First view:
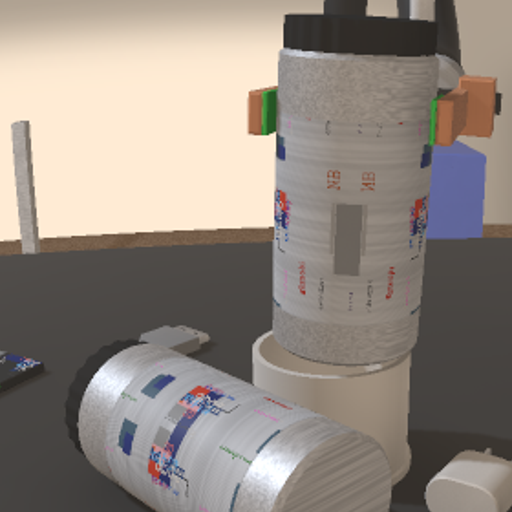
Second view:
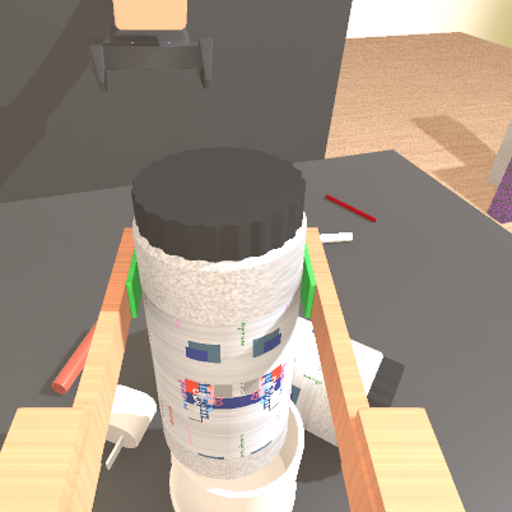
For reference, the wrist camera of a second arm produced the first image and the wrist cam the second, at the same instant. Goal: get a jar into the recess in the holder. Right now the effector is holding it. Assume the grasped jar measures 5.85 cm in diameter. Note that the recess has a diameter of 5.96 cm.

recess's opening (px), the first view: x=331, y=346
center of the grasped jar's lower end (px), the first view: x=344, y=337
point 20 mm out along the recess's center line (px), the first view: x=331, y=300
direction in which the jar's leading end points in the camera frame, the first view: [-0.05, 0.89, 0.45]
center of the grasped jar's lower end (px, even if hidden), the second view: x=225, y=421
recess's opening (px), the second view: x=236, y=427
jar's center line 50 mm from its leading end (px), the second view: x=223, y=348
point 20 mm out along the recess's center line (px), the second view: x=238, y=403
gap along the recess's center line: 4.9 mm
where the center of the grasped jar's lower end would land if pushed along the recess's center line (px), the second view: x=225, y=427
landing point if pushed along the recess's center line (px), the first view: x=344, y=348

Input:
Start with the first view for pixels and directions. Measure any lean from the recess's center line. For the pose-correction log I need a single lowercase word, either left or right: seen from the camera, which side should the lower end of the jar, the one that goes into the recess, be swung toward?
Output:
right

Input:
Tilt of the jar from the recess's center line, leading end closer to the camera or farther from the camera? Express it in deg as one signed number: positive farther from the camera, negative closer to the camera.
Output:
3

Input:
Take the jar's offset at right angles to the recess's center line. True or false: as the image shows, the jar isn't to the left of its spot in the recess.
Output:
True
